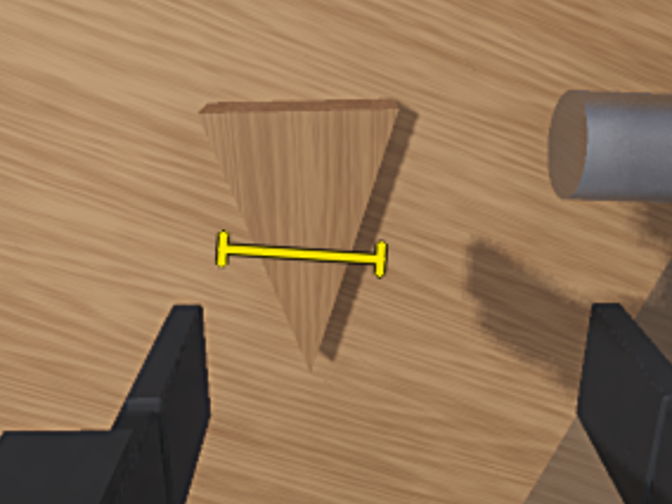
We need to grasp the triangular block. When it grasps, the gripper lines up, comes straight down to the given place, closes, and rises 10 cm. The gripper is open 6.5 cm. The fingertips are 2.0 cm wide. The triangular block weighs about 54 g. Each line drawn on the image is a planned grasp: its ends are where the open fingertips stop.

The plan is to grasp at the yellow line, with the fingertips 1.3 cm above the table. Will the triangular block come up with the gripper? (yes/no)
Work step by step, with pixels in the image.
Open fingertips: (222, 248) and (380, 259)
Way in: clear.
The fingers overlap it by 0.8 cm from their tips.
Width at the pads: 4.1 cm
Once gripped, the pads press on it about 20° from head-on.
Weight: about 54 g
Center of mass: (304, 198), 2.3 cm horizontally from the middle of where it's gripped
The pads can hold that.
Answer: yes
